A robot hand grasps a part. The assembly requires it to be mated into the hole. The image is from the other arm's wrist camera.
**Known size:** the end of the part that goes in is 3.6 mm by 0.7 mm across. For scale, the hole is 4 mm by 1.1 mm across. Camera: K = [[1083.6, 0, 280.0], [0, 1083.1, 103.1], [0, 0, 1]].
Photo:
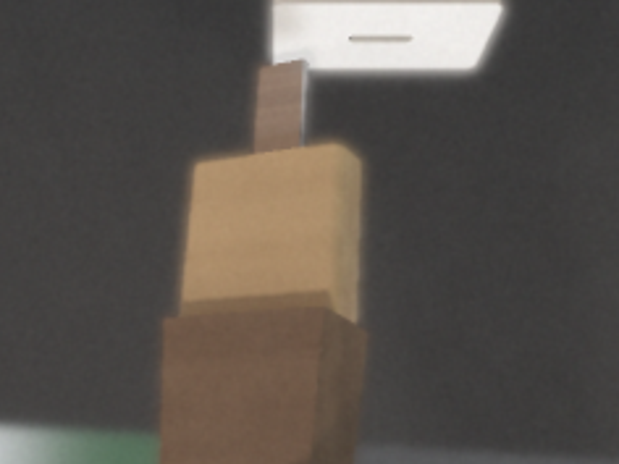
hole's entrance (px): [380, 39]
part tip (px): [283, 64]
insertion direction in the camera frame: [0.00, -0.95, 0.33]
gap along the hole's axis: 1.3 mm
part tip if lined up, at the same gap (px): [381, 58]
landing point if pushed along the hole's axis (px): [283, 45]

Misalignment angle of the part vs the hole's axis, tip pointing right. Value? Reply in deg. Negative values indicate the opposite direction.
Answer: 3

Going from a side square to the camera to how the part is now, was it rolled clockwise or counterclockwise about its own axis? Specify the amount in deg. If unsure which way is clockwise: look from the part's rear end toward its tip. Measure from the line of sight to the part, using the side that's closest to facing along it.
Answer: 30 degrees counterclockwise

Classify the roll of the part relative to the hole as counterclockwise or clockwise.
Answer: counterclockwise

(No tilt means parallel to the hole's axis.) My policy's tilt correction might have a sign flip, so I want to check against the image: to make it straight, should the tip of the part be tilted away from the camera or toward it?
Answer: The tip should be tilted toward the camera.

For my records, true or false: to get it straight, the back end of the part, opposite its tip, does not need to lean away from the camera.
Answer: False

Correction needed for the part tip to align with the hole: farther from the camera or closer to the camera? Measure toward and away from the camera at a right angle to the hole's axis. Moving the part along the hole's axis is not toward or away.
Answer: closer
